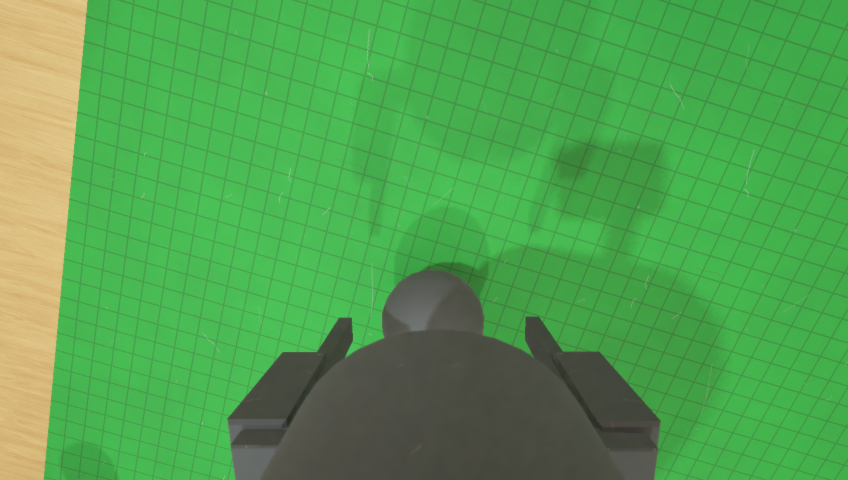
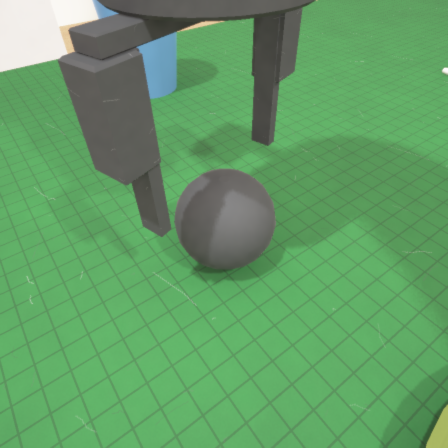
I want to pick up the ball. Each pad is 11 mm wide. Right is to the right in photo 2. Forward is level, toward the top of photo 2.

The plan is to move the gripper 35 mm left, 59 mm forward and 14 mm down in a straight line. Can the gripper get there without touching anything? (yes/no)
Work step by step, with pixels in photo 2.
Path of the gripper's tip: [217, 178] to [165, 141]
Height above the table: 48 mm to 34 mm
Nothing is in the way.
Answer: yes
